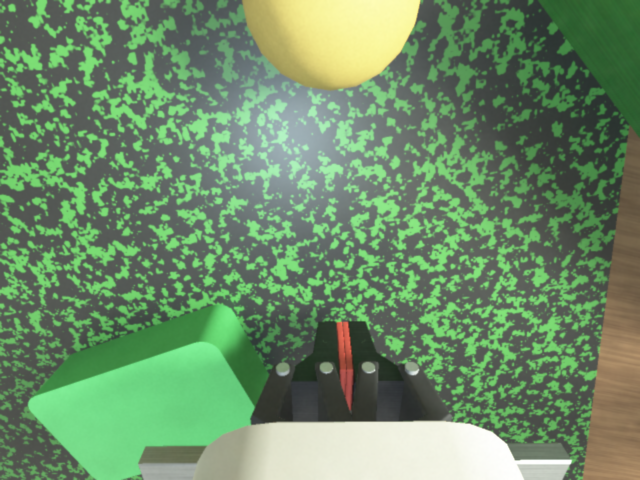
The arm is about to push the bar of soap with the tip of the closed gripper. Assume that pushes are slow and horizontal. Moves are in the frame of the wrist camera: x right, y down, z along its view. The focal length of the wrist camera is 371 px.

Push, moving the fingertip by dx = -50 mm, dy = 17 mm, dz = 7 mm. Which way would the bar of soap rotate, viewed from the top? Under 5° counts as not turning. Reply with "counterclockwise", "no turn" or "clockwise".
no turn
